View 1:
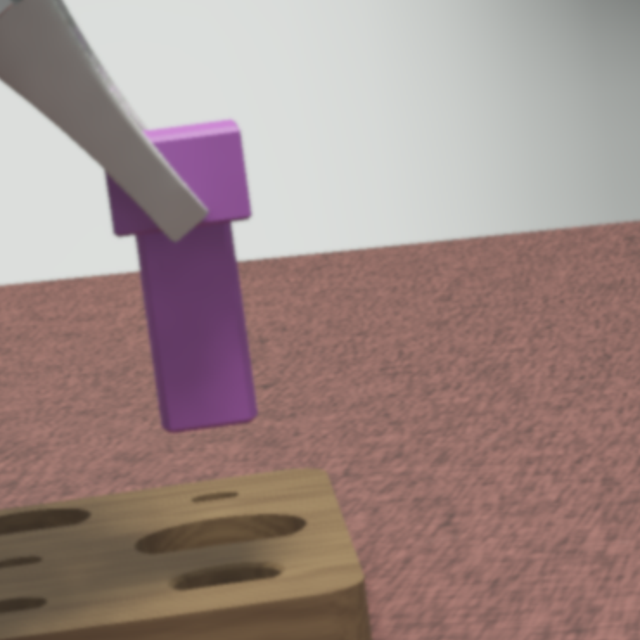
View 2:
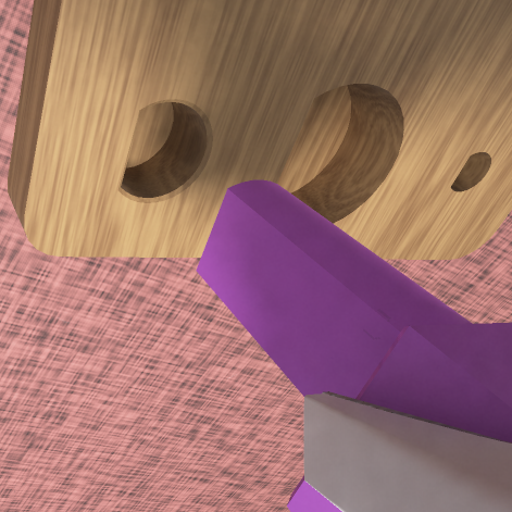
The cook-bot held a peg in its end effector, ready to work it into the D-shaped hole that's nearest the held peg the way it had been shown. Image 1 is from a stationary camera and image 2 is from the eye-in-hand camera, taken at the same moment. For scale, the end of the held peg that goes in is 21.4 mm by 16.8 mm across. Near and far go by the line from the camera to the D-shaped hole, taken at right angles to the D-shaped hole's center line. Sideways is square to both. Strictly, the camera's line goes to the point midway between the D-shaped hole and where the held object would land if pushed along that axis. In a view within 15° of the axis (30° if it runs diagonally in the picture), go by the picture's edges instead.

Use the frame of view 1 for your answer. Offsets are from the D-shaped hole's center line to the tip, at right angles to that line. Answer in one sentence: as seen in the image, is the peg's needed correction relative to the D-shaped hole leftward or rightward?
Its needed correction is leftward.
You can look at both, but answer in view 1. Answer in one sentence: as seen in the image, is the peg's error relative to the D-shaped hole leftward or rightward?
Its error is rightward.
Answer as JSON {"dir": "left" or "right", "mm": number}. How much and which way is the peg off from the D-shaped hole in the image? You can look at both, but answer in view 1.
{"dir": "right", "mm": 1.0}
